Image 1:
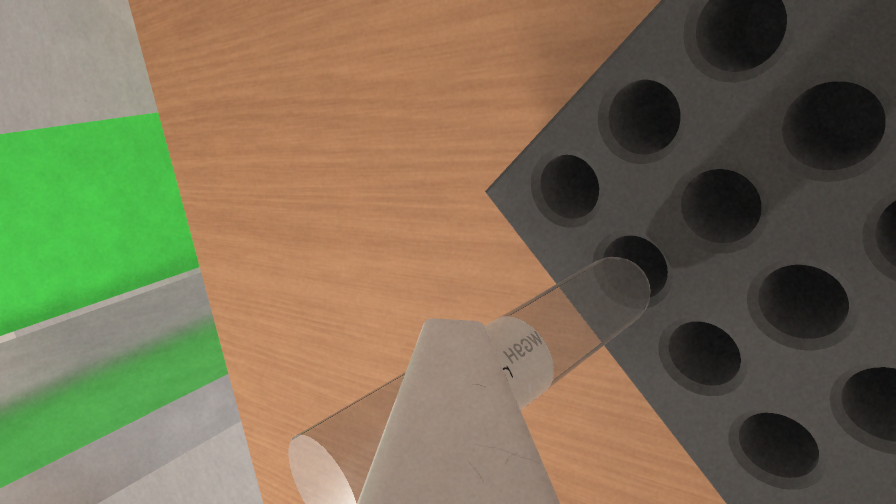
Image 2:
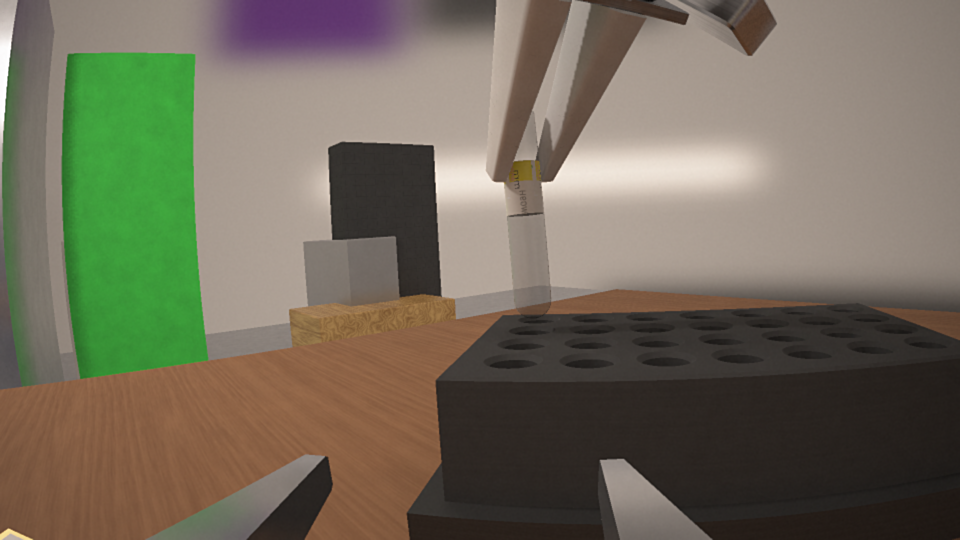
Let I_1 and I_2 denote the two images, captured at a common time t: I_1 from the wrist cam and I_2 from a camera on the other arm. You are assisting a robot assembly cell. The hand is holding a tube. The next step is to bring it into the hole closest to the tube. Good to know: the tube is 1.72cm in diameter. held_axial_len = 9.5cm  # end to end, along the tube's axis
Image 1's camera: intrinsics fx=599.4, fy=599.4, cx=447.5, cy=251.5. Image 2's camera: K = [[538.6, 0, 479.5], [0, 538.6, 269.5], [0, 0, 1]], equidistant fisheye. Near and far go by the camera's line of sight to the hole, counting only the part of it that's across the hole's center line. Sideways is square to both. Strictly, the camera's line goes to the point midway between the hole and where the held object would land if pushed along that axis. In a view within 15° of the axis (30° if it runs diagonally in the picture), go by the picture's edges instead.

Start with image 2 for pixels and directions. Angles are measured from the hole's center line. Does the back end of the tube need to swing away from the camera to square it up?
No

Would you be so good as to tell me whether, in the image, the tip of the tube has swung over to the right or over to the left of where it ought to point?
It has swung 2° over to the right.

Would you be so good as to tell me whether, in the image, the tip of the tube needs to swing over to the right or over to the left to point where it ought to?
It needs to swing 2° over to the left.

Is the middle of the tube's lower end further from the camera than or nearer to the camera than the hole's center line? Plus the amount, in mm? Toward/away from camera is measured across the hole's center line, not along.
nearer, 2.0 mm

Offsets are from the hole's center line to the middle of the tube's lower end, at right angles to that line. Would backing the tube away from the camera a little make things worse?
No

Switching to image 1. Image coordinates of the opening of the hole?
[631, 270]

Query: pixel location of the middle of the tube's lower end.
[629, 280]

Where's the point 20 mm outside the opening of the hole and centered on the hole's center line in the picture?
[596, 297]

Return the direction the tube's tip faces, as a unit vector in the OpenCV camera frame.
[0.68, -0.29, 0.68]

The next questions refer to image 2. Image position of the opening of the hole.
[532, 330]

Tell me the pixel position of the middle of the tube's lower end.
[534, 318]

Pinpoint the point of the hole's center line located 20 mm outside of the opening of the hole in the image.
[530, 287]

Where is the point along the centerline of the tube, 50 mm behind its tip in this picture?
[525, 209]

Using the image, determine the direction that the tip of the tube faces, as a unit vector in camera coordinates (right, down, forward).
[0.09, 1.00, 0.02]

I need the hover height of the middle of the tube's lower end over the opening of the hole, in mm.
6.0 mm

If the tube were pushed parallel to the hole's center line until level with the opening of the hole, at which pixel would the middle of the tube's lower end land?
[534, 331]

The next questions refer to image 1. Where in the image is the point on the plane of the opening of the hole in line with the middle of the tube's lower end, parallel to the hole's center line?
[639, 273]
